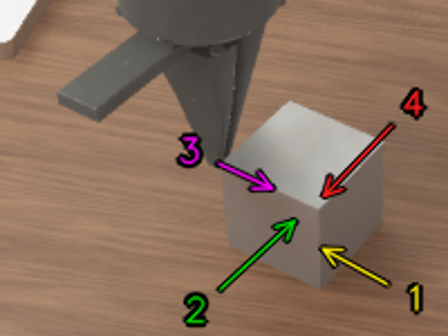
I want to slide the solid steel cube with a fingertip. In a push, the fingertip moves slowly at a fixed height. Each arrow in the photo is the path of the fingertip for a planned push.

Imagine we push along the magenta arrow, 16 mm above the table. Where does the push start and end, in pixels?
From [218, 163] to [271, 188]

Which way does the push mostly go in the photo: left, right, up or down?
right

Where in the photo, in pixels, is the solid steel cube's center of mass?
[304, 194]

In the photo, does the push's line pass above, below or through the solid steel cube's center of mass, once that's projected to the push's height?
Through it

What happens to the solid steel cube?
It slides along with almost no turn.
